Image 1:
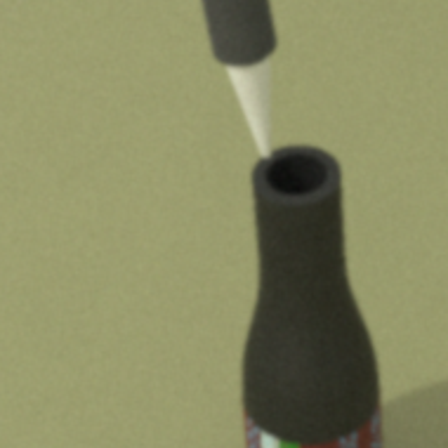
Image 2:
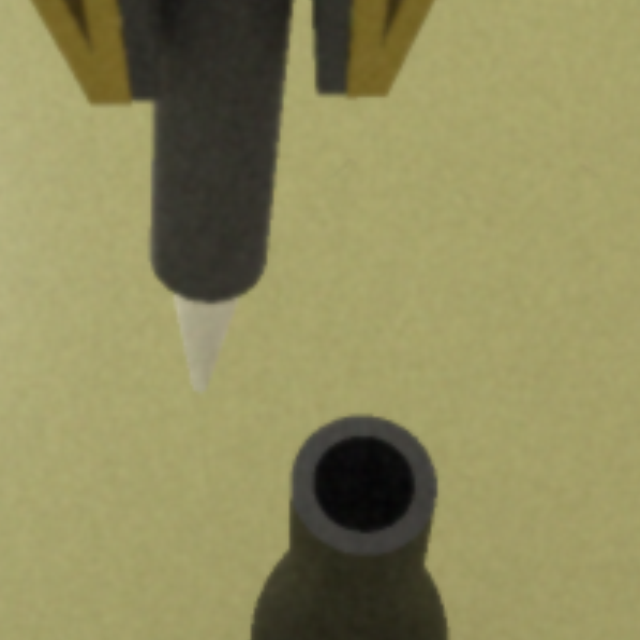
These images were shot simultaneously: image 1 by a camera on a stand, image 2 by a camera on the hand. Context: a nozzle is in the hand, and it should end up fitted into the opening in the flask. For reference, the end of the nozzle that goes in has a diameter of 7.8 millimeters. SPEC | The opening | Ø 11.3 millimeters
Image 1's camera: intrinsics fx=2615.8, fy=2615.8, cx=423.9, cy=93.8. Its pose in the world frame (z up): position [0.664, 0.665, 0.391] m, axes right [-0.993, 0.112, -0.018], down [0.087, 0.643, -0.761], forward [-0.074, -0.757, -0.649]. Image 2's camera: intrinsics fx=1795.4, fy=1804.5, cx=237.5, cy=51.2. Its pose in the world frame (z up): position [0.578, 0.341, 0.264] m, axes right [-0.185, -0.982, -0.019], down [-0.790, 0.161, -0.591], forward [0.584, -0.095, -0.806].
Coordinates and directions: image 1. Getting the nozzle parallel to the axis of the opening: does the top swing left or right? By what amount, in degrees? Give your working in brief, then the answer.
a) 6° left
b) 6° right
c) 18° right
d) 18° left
Bottom at x=266, y=154
20 mm back along its center line: x=247, y=58
If it were straight, that would be at x=259, y=63
The difference has a component of 12.1 px left
At about 6.09 px/mm, that's 12.1 / 6.09 = 2.0 mm
Its top leans asin(2.0 / 20) = 6° that way, so its bottom points right
Answer: b

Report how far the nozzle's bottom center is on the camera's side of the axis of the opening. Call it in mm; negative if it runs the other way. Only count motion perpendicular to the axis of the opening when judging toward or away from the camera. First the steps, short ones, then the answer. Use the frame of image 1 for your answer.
Image 1: bottom at x=266, y=154, opening at x=296, y=174
Image 2: bottom at x=200, y=385, opening at x=363, y=483
Let g be the gap along the axis, d the offset away from image 1's camera, and s the offset to the right in image 1
s ≈ -4.9 mm
In image 1 it looks 3.7 mm out along the axis: 0.74 g + 0.67 d = 3.7
In image 2 it looks -17.5 mm across the axis (right is positive): 0.96 d + 0.29 s = -17.5
Solving: g = 20.2 mm, d = -16.7 mm
Answer: 16.7

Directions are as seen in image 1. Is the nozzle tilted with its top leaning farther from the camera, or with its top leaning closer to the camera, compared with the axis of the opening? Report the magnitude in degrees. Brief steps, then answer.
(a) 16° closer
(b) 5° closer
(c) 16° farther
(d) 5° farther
Bottom at x=266, y=154
20 mm back along its center line: x=247, y=58
If it were straight, that would be at x=259, y=63
The difference has a component of 6.7 px farther from the camera
At about 3.87 px/mm, that's 6.7 / 3.87 = 1.7 mm
Its top leans asin(1.7 / 20) = 5° that way, so its bottom points closer to the camera
Answer: d

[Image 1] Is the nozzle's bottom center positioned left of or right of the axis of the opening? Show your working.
Bottom at x=266, y=154, opening at x=296, y=174
Gap along the axis ≈ 20.2 mm
Pushed straight in, it lands at x=273, y=241
Its miss has a component of 27.9 px left
Scale that way ≈ 5.66 px/mm
Offset = 27.9 / 5.66 = 4.9 mm
Answer: Left
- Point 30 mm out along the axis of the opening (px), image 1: x=287, y=45
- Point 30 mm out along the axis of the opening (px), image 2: x=375, y=359
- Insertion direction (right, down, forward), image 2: [0.02, 0.59, 0.81]
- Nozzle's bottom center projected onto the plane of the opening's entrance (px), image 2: x=206, y=466
